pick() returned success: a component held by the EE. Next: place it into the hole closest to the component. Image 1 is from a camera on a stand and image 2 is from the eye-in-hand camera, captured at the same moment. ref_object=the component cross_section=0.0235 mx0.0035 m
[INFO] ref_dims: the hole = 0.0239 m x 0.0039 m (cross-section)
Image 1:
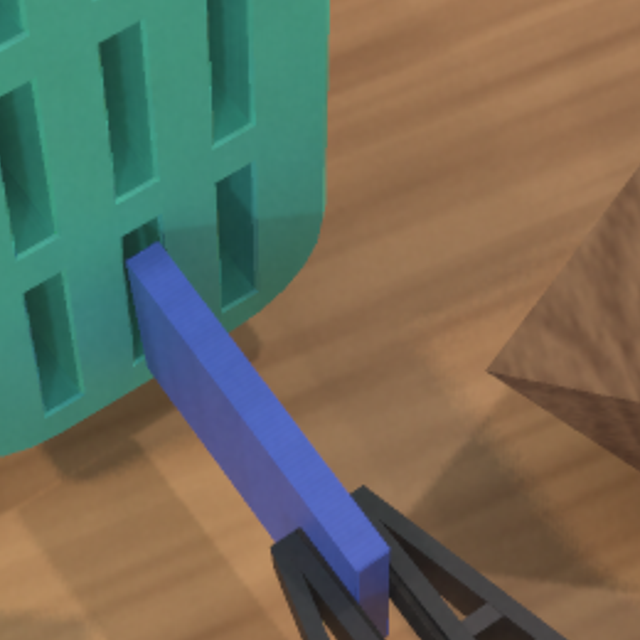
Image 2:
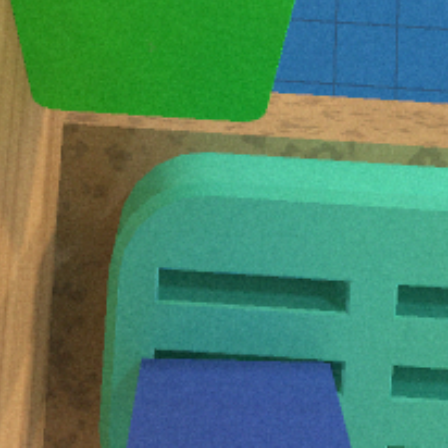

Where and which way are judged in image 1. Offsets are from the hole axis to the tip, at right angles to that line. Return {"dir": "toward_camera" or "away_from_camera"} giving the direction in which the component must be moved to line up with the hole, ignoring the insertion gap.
{"dir": "toward_camera"}

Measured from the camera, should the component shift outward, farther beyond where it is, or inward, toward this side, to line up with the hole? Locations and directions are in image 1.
Inward

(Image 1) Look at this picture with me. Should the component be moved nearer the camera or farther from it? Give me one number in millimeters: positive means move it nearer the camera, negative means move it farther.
+1.5 mm

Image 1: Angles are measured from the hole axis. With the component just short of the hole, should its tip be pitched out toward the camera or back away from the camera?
Back away from the camera

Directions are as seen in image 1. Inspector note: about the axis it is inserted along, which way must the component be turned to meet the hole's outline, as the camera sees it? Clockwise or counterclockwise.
clockwise

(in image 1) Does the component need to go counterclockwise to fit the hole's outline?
No
